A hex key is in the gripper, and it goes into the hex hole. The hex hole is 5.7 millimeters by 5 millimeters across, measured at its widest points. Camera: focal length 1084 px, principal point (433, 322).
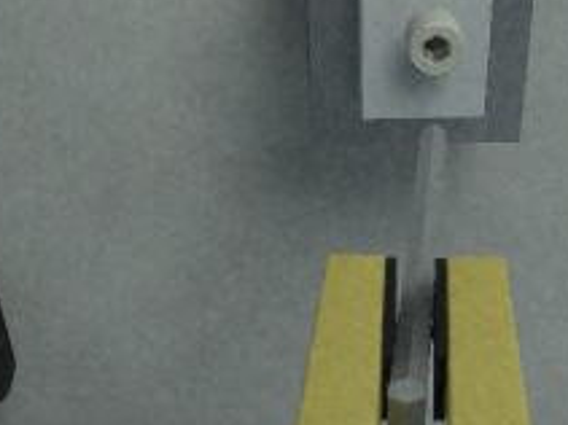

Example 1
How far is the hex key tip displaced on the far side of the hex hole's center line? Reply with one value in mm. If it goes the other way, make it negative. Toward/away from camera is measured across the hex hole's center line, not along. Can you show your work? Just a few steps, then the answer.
Tip at (433, 136), hex hole at (436, 50)
Gap along the axis ≈ 24.4 mm
Pushed straight in, it lands at (417, 76)
Its miss has a component of 19.3 px to the far side
Scale that way ≈ 4.87 px/mm
Offset = 19.3 / 4.87 = 4.0 mm
So: 4.0
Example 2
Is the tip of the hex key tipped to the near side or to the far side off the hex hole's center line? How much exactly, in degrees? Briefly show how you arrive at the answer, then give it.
Tip at (433, 136)
50 mm back along its center line: (419, 283)
If it were straight, that would be at (479, 307)
The difference has a component of 36.3 px to the near side
At about 5.82 px/mm, that's 36.3 / 5.82 = 6.2 mm
Its back end leans asin(6.2 / 50) = 7° that way, so its tip points to the far side
So: far side, 7°
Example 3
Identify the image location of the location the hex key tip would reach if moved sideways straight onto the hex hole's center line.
(454, 109)
